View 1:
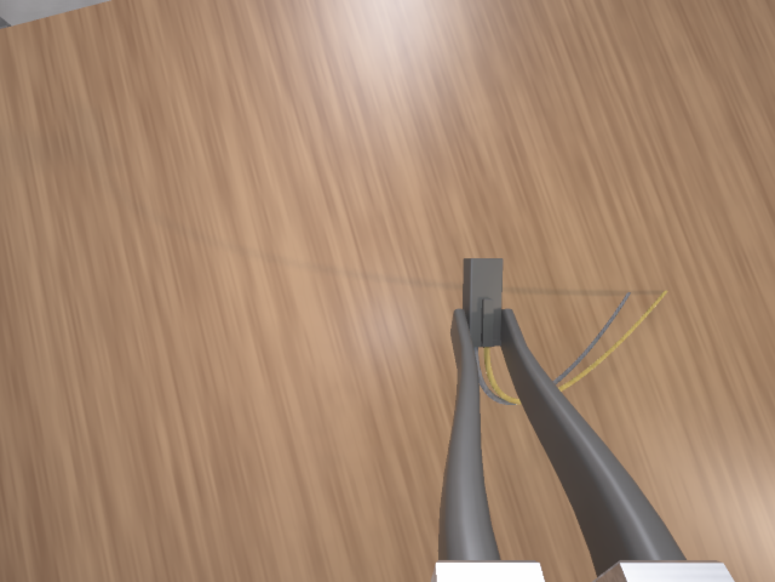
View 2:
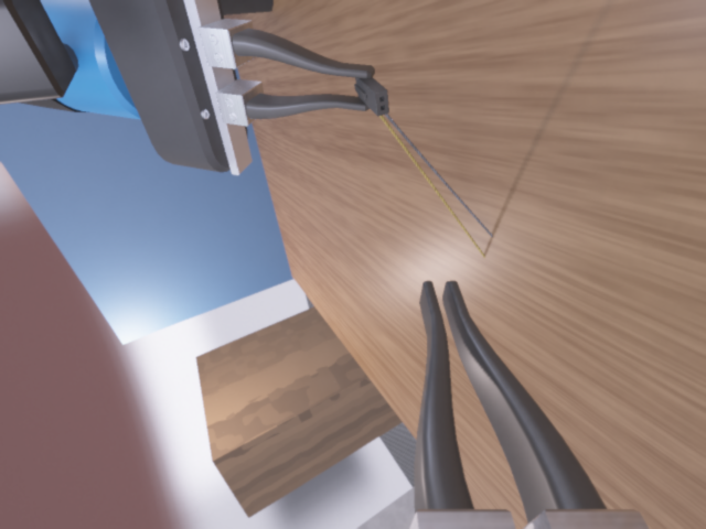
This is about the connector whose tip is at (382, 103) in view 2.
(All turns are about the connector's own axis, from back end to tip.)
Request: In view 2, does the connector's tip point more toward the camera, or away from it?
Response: toward
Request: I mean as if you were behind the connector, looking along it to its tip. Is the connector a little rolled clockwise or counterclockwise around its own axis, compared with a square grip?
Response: clockwise
